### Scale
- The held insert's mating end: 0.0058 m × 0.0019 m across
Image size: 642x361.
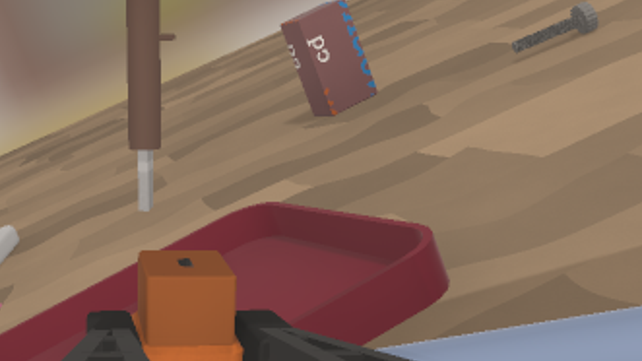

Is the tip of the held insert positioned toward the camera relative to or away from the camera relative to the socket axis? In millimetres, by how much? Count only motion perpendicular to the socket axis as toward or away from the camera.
Away, 5 mm

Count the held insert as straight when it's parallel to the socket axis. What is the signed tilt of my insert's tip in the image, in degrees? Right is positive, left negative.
2°

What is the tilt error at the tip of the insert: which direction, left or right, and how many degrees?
Right, 2°

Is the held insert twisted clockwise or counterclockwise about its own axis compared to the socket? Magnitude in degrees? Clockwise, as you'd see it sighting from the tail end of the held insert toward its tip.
Can't tell exactly from this view: probably between 31 deg clockwise and 3 deg clockwise. A closer look or another angle would help.

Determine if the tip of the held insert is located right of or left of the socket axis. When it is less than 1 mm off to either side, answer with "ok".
Left

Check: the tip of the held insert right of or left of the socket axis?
Left

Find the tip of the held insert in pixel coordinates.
(145, 208)

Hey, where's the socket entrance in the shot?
(184, 262)

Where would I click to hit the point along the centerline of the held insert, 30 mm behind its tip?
(143, 32)

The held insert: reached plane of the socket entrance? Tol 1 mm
No

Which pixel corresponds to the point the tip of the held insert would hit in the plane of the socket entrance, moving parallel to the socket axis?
(145, 254)

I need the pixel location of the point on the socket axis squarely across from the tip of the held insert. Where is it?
(186, 214)
